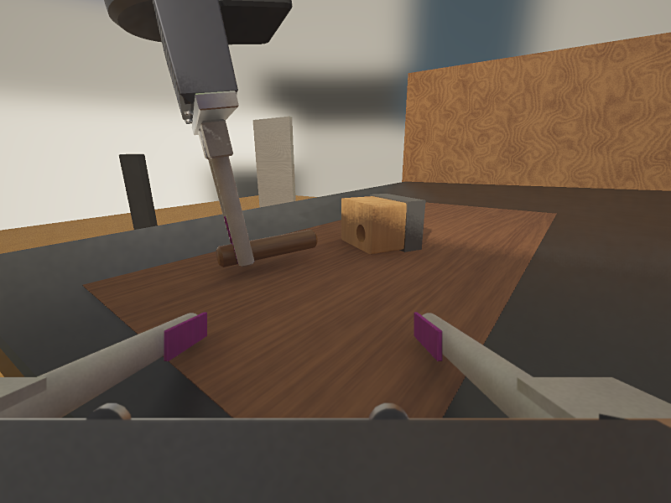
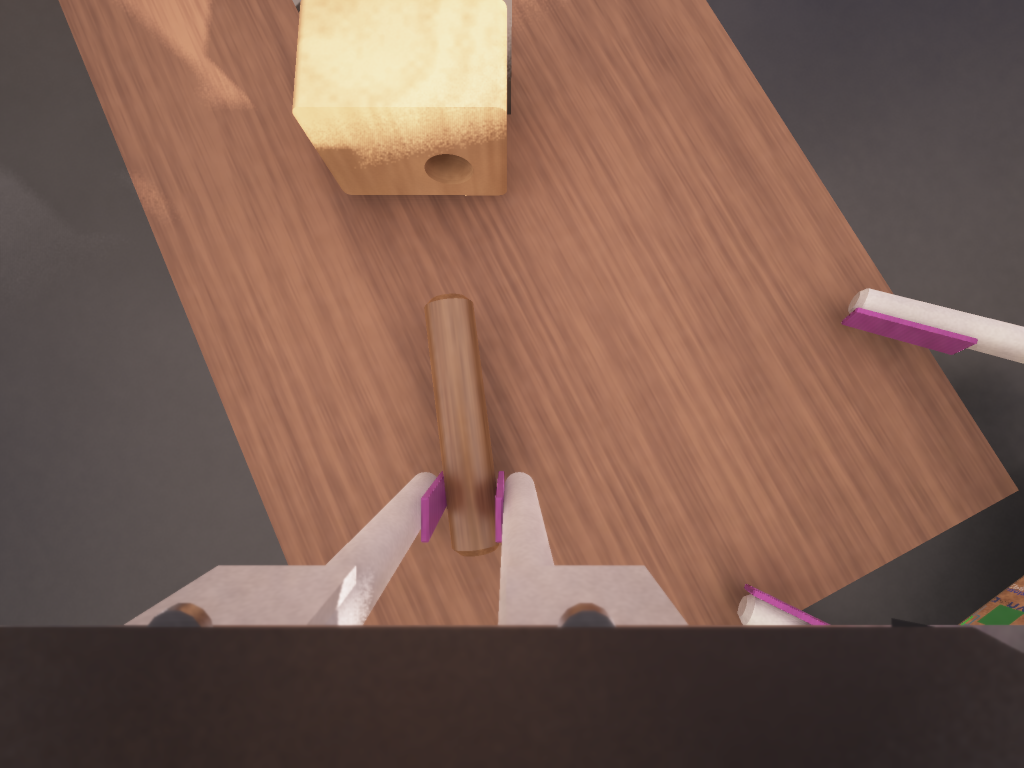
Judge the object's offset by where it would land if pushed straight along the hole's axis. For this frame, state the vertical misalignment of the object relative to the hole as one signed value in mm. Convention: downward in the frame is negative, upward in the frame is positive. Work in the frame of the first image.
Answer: +0.7 mm

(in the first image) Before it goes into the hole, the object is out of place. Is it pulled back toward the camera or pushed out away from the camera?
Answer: Pulled back

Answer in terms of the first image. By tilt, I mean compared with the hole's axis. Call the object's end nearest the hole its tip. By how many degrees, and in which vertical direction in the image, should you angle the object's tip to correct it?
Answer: 4° down

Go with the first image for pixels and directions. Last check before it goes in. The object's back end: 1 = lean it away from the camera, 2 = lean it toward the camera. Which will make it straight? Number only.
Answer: 1

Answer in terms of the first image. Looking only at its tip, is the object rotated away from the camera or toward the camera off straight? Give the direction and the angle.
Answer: Away from the camera, 7°

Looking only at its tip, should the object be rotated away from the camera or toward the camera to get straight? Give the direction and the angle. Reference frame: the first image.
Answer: Toward the camera, 7°
